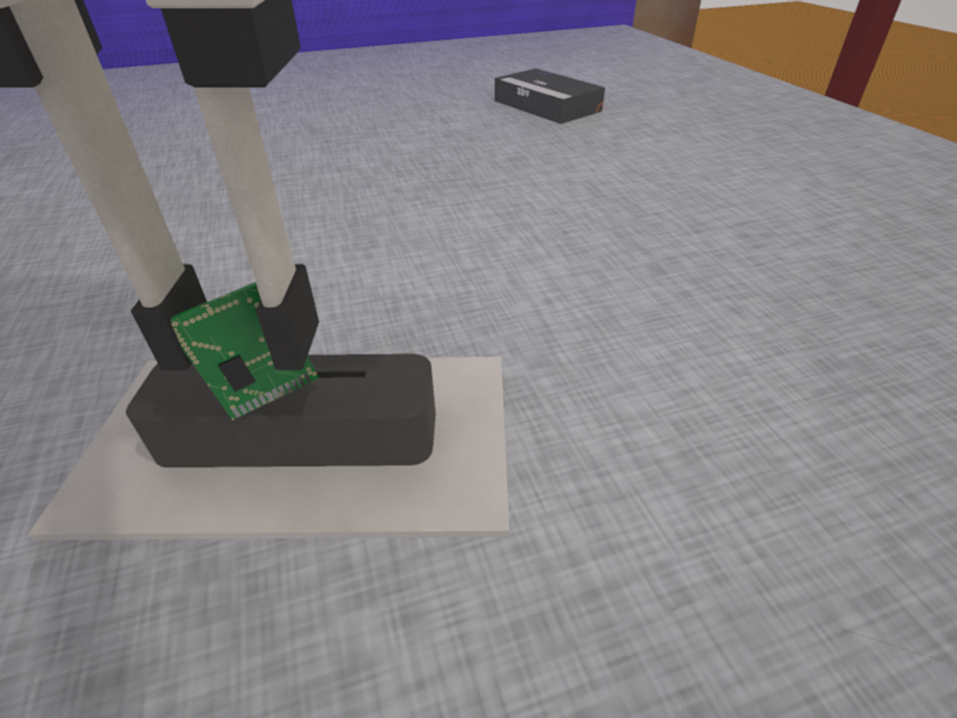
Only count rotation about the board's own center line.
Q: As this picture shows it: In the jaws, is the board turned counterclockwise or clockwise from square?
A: Counterclockwise
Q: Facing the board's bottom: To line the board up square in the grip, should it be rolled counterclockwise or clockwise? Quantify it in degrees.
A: 31° counterclockwise
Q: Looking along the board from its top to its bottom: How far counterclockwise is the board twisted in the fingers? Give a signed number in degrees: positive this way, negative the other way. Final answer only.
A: 31
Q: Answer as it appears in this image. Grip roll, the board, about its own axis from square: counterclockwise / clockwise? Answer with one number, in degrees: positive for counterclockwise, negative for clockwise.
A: 31
